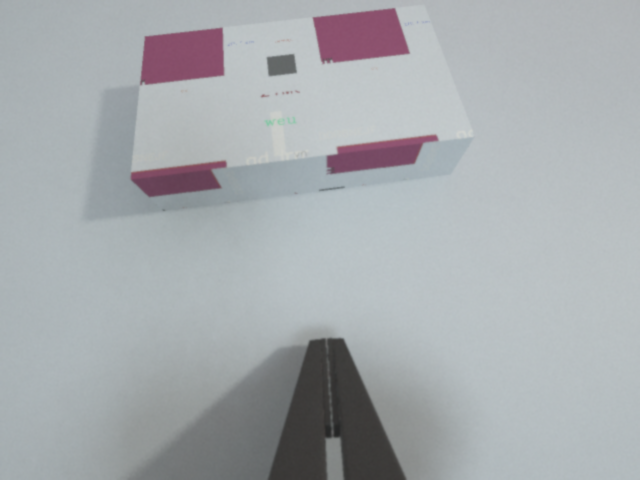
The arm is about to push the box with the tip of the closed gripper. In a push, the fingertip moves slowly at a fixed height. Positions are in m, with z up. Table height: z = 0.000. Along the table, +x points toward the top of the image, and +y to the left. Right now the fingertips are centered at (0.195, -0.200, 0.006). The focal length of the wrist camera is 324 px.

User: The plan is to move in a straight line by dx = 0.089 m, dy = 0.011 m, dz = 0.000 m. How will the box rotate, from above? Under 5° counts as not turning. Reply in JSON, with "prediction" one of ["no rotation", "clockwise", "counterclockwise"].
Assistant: {"prediction": "no rotation"}

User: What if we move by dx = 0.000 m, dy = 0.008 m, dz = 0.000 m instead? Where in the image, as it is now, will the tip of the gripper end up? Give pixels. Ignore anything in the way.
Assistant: (301, 344)

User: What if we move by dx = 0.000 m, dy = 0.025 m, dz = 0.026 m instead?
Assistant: (226, 337)

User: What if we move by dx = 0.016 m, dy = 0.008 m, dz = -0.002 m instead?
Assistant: (304, 297)

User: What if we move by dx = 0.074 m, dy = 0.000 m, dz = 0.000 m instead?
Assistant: (325, 153)
